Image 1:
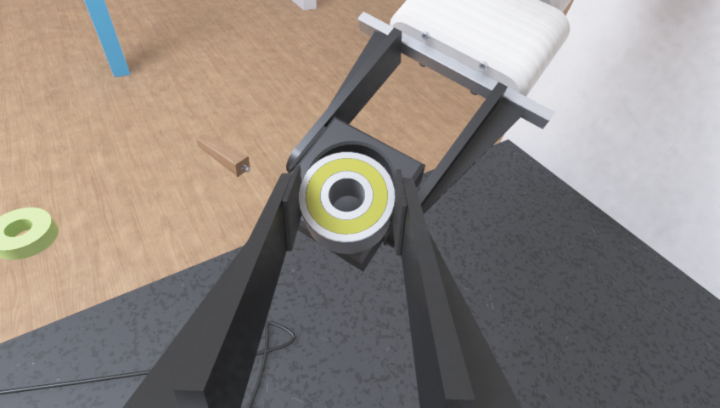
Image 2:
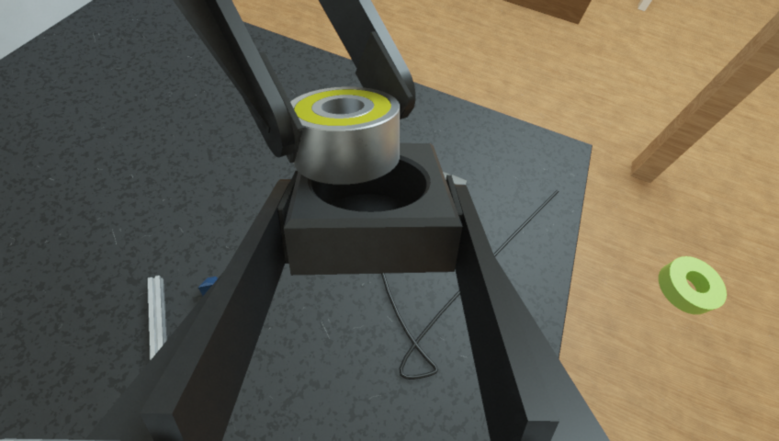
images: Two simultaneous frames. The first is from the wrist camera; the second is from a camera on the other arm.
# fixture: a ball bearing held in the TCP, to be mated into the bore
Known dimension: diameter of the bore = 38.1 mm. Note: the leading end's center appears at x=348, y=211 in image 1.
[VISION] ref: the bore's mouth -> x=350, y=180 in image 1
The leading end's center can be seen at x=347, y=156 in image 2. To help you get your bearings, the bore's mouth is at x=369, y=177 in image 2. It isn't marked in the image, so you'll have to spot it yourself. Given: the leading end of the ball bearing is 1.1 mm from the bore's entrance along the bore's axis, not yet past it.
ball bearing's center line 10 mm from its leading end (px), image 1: x=347, y=202
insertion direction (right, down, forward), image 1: [0.05, 0.37, 0.93]
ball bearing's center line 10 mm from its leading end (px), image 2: x=344, y=130
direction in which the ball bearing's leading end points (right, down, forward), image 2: [0.01, 0.80, 0.60]
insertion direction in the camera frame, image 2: [-0.04, 0.81, 0.58]
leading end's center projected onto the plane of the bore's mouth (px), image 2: x=347, y=159
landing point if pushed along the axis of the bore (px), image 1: x=348, y=212
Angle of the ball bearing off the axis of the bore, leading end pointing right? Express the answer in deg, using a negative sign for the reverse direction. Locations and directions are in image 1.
-3
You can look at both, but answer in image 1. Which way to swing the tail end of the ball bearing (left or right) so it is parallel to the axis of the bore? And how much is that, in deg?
3 degrees left
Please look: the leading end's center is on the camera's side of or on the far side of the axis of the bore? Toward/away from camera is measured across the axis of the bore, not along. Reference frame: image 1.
camera's side
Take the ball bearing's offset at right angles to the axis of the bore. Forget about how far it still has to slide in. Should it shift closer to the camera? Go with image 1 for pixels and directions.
No
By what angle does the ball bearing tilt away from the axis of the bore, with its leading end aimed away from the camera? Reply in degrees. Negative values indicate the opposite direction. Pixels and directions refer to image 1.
1
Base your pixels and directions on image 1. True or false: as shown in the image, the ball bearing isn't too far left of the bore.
False
